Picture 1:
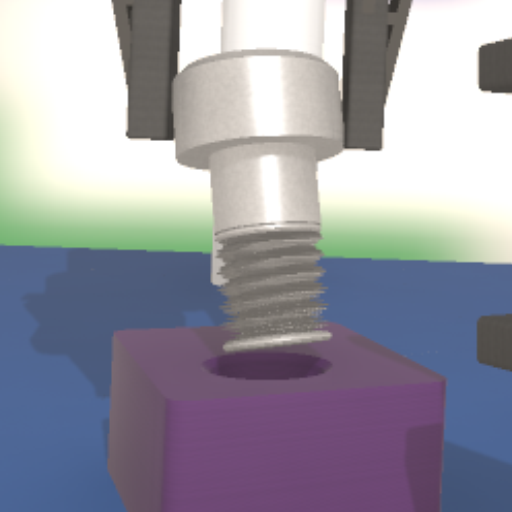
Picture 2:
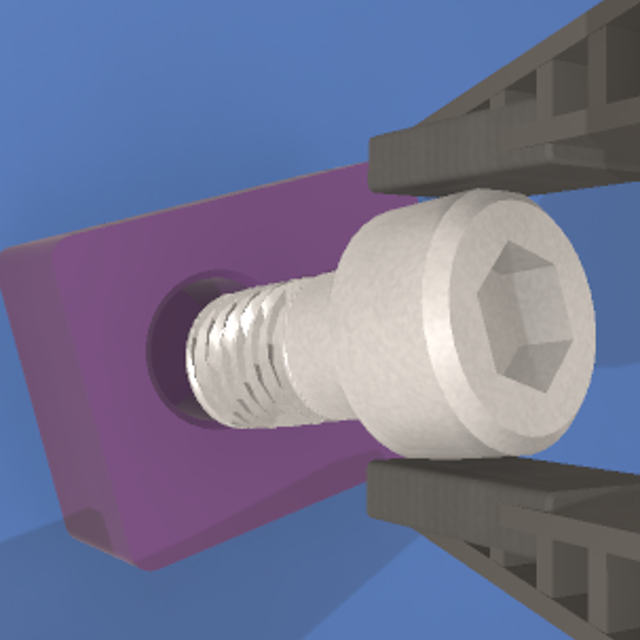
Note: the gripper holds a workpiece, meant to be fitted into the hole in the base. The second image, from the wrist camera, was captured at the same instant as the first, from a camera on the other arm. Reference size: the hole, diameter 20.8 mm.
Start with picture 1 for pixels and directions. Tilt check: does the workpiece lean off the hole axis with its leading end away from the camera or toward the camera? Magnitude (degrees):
toward, 13 degrees

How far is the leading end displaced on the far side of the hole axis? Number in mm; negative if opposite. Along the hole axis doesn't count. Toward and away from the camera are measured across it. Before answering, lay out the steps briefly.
Picture 1: leading end at (278, 345), hole at (267, 365)
Picture 2: leading end at (238, 361), hole at (221, 349)
Let g be the gap along the axis, d the offset away from picture 1's camera, and s the offset to the right in picture 1
s ≈ 1.7 mm
In picture 1 it looks 3.4 mm out along the axis: 0.98 g + 0.21 d = 3.4
In picture 2 it looks 2.5 mm out along the axis: 0.43 g + 0.9 d + 0.03 s = 2.5
Solving: g = 3.2 mm, d = 1.2 mm
Answer: 1.2

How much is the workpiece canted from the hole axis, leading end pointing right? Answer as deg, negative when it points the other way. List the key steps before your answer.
Leading end at (278, 345)
50 mm back along its center line: (256, 80)
If it were straight, that would be at (290, 70)
The difference has a component of 34.4 px left
At about 5.52 px/mm, that's 34.4 / 5.52 = 6.2 mm
Its tail end leans asin(6.2 / 50) = 7° that way, so its leading end points right
Answer: 7

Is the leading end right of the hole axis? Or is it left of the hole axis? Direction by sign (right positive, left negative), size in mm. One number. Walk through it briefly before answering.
Leading end at (278, 345), hole at (267, 365)
Gap along the axis ≈ 3.3 mm
Pushed straight in, it lands at (277, 363)
Its miss has a component of 9.4 px right
Scale that way ≈ 5.66 px/mm
Offset = 9.4 / 5.66 = 1.7 mm
Answer: 1.7

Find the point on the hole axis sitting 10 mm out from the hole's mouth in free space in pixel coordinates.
(270, 309)

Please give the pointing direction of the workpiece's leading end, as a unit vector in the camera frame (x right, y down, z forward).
[0.12, 0.98, -0.17]

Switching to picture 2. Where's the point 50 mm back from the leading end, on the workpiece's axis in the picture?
(514, 319)

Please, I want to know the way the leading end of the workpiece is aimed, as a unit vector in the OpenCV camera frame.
[-0.71, 0.14, 0.69]

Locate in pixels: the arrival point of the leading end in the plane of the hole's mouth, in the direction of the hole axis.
(228, 360)
